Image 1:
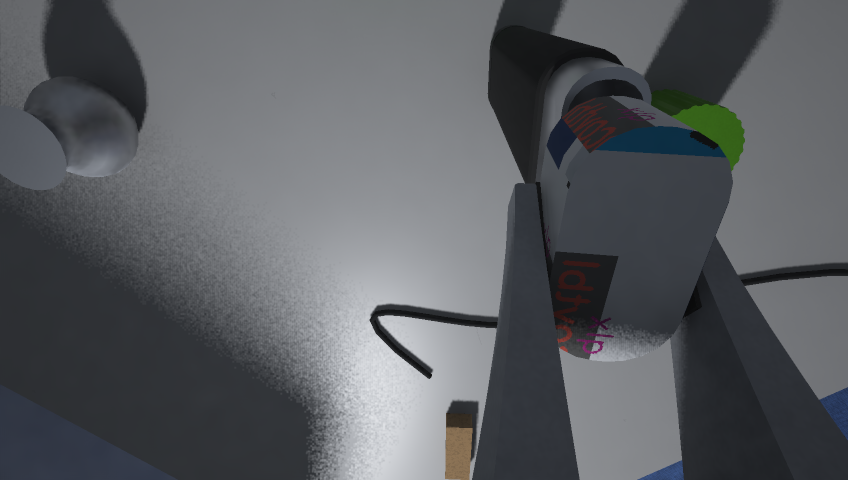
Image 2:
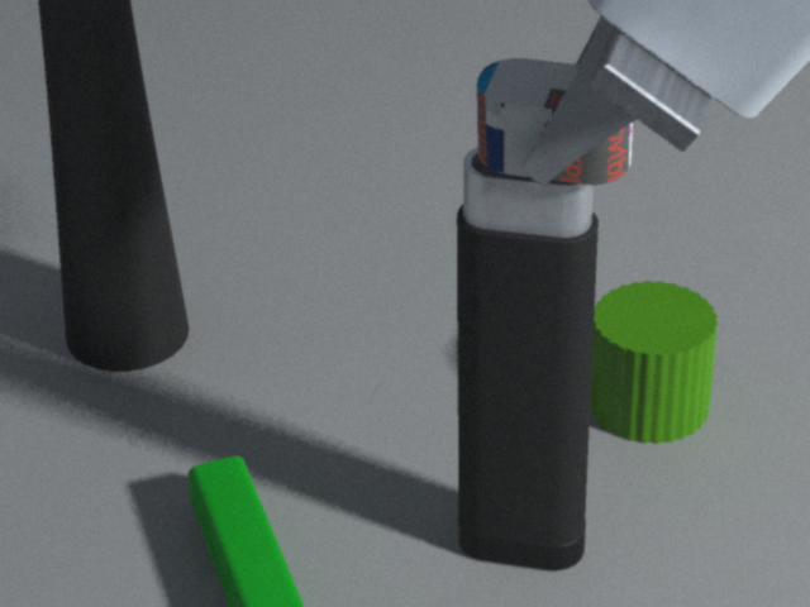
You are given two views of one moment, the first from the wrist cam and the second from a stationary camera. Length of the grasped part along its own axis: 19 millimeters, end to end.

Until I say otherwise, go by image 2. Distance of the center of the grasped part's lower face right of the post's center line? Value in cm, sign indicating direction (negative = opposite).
0.6

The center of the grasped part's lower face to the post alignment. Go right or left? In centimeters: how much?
left, 0.6 cm

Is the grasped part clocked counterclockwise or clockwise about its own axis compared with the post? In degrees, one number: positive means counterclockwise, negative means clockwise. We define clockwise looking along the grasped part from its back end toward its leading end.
-3

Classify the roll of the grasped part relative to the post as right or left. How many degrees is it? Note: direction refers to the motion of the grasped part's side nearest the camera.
left, 3°

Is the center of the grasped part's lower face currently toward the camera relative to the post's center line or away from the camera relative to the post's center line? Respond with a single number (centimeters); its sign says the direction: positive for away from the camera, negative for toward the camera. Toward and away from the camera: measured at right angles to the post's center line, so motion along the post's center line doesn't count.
-0.2

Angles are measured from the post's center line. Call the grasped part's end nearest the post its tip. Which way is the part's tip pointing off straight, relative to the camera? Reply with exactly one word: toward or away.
away

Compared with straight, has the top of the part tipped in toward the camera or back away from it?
It has tipped 3 degrees in toward the camera.
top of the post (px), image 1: (596, 161)
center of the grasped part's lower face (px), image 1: (592, 202)
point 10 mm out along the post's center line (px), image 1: (616, 182)
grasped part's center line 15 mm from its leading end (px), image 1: (618, 244)
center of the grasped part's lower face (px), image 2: (554, 156)
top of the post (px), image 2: (528, 165)
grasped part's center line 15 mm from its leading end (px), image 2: (554, 101)
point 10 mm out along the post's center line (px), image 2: (529, 128)
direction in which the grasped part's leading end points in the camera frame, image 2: [0.04, 0.77, 0.64]
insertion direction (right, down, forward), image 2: [0.02, 0.80, 0.59]
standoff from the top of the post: 0.3 cm
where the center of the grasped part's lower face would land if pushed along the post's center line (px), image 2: (553, 169)
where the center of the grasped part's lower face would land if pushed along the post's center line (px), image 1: (587, 194)

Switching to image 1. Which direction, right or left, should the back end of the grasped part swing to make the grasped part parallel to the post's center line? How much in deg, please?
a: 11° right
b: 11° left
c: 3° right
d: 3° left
c

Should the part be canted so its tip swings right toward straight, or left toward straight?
Left
